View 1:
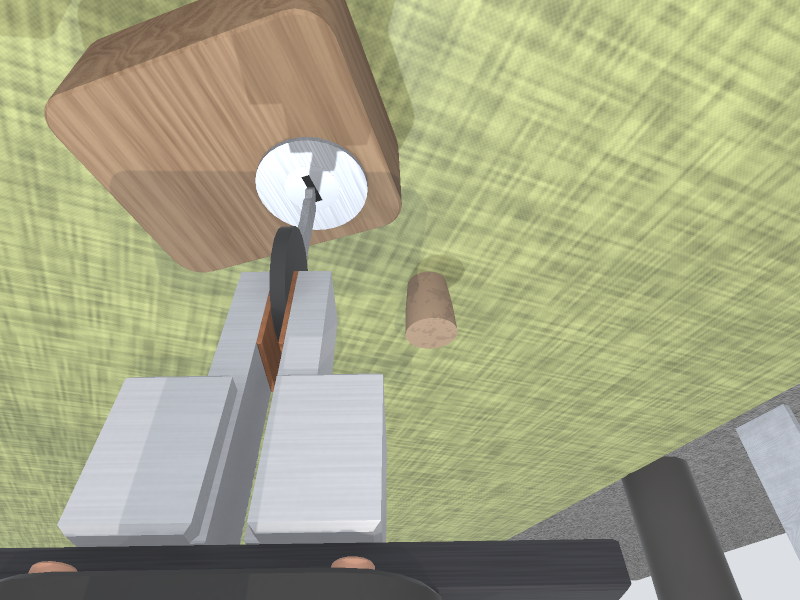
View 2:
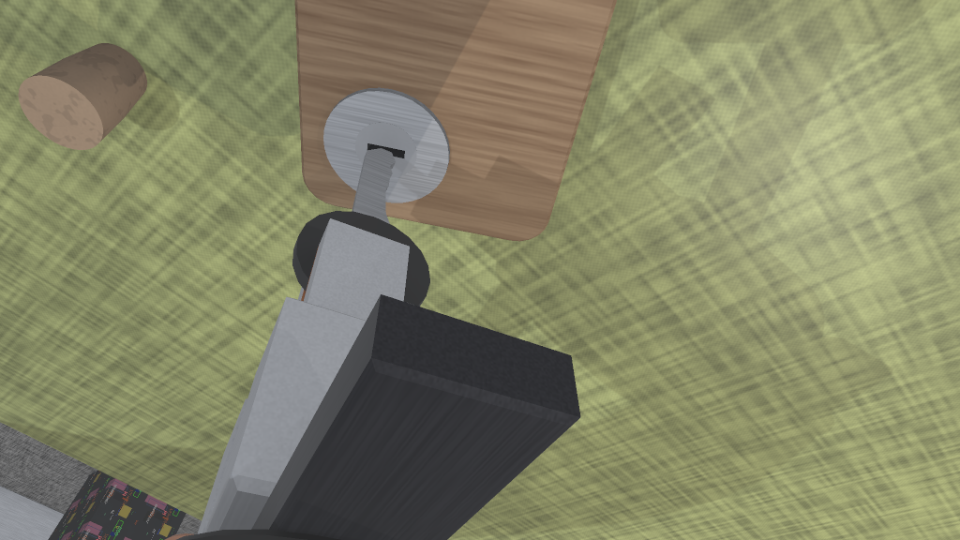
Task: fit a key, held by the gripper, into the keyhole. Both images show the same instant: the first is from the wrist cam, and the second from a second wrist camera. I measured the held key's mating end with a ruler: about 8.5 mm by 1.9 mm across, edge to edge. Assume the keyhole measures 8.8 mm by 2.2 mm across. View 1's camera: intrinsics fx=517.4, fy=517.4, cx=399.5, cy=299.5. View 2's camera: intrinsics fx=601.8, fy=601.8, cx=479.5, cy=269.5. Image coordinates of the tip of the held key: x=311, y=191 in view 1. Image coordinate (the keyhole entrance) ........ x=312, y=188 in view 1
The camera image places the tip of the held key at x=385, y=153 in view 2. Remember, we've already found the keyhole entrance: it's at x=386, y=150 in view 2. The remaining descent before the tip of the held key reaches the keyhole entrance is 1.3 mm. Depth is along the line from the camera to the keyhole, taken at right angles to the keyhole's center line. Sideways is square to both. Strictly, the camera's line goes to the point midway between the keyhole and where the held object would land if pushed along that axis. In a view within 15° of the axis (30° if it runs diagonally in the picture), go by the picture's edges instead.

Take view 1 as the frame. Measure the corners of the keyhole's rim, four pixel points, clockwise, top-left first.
x=301, y=177, x=308, y=174, x=322, y=200, x=315, y=202
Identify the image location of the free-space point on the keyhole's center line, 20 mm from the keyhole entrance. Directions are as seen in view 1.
x=306, y=241
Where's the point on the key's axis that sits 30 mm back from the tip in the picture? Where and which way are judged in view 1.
x=296, y=264
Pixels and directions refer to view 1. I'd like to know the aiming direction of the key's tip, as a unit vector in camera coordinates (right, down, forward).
[-0.01, -0.69, 0.73]
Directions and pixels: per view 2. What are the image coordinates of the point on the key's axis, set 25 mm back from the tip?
x=372, y=221
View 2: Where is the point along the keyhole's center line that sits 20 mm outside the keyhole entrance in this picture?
x=364, y=200
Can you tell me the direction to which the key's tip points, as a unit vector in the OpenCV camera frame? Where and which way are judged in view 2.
[-0.01, -0.69, 0.73]
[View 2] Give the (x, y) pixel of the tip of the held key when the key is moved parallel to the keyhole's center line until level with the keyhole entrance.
x=386, y=150
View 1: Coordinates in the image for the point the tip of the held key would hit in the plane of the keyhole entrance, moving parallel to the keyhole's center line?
x=311, y=188
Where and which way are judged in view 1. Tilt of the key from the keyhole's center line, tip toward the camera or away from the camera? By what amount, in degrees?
Away, 6 degrees
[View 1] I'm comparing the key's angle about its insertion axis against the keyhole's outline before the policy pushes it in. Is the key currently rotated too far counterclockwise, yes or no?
No.
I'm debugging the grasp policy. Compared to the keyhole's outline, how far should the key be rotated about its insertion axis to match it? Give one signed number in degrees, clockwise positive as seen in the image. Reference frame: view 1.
-17°
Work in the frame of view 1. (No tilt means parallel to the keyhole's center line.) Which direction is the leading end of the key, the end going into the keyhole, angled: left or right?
right
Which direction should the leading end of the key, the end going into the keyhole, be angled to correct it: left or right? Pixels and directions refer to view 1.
left
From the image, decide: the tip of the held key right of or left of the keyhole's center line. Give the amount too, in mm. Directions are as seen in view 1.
Left, 0.1 mm
